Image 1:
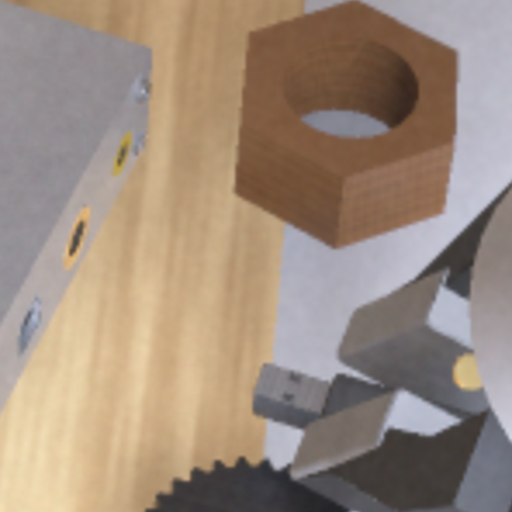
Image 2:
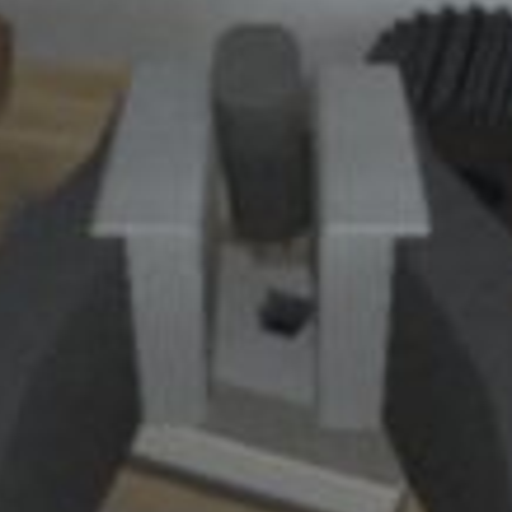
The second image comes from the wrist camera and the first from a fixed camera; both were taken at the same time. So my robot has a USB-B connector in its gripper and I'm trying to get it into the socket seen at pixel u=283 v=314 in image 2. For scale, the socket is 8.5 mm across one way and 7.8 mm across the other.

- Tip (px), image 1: [259, 385]
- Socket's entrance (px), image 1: [29, 325]
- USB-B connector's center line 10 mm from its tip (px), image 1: [317, 403]
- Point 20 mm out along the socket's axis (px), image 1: [137, 363]
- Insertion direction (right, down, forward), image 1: [-0.90, -0.29, 0.33]
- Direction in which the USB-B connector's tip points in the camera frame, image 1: [-0.91, -0.26, 0.32]
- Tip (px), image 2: [276, 245]
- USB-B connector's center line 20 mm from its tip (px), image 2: [267, 171]
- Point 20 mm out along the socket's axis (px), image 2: [282, 263]
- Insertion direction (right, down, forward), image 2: [0.01, 0.53, 0.85]
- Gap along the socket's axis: 42.1 mm
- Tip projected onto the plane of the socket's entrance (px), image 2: [279, 357]
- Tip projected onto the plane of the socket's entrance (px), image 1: [25, 303]

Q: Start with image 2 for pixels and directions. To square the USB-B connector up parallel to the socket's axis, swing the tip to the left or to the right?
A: Left

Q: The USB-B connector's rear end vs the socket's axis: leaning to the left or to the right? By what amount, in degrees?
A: Left, 2.1 degrees

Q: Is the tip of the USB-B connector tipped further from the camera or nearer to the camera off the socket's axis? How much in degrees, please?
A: Further, 0.4 degrees

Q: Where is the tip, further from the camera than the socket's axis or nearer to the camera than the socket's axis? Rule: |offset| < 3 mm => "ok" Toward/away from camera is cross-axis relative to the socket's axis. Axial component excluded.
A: Nearer

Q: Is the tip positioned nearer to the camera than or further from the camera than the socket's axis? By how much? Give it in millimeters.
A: Nearer, 8.3 mm

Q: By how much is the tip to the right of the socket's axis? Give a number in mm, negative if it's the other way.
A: -0.9

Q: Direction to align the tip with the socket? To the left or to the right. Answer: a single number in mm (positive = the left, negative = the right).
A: -0.9
